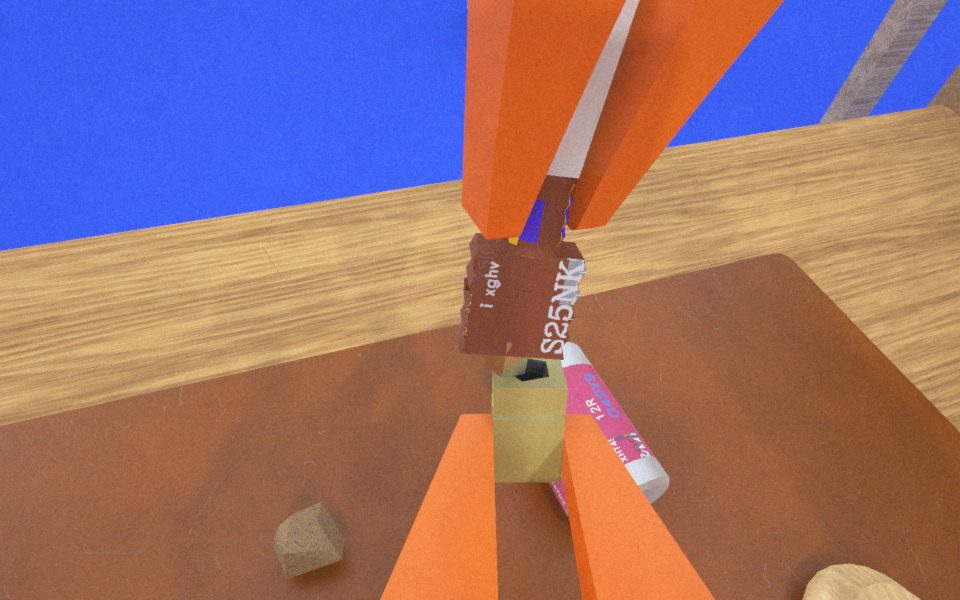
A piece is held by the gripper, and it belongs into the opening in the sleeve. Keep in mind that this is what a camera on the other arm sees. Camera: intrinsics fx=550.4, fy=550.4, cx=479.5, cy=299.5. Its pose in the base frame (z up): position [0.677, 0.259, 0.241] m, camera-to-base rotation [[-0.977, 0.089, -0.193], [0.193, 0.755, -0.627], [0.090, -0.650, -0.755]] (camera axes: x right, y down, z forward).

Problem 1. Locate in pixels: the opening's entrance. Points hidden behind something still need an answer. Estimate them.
[527, 368]
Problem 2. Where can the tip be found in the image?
[505, 366]
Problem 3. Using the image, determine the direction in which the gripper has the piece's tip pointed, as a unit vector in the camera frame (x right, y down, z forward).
[-0.13, 0.87, 0.48]
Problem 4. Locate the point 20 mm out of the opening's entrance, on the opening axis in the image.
[531, 274]
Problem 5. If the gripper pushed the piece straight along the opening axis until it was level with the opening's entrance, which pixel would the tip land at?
[505, 372]
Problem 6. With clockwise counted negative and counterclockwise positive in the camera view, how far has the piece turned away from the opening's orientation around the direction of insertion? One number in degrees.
+5°
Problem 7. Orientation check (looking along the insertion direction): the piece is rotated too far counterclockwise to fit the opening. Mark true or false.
True
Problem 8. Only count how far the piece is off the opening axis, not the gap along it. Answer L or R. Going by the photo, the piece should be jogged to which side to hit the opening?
R
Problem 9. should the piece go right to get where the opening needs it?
yes
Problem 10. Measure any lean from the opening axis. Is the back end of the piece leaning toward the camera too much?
Yes
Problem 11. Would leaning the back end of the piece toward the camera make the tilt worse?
Yes
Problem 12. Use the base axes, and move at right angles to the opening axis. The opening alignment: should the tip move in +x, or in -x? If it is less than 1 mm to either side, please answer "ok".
-x
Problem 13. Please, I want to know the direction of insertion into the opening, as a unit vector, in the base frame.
[0.00, 0.42, -0.91]
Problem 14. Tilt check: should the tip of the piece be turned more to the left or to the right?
right
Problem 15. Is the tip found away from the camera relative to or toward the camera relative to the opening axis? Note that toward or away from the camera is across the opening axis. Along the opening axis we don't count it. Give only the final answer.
Toward
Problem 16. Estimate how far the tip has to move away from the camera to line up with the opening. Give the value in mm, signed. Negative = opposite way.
+1.6
